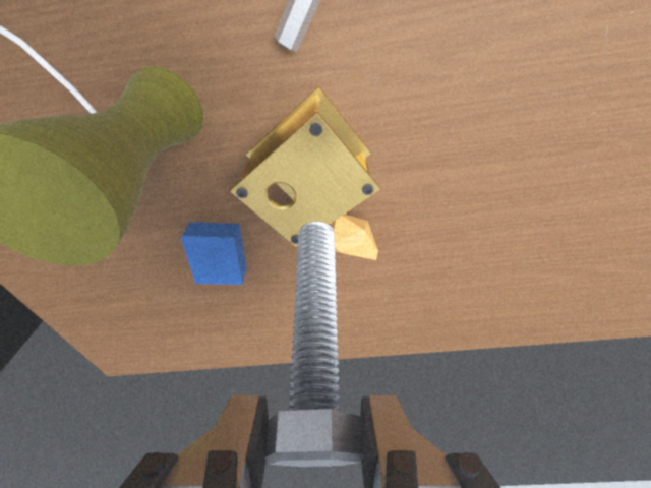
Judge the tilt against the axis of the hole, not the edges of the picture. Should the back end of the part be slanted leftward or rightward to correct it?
It should be slanted leftward.

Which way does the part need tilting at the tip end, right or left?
Right

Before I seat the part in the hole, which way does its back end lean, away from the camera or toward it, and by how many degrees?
Away from the camera, by 12 degrees.

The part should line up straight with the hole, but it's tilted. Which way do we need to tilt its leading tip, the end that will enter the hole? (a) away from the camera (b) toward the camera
a

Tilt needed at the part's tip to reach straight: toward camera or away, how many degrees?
Away, 12°

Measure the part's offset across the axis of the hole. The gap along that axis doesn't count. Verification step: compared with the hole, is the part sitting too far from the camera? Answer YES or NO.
NO

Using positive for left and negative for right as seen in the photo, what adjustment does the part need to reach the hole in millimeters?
+20.3 mm

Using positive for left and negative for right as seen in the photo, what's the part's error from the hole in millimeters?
-20.3 mm
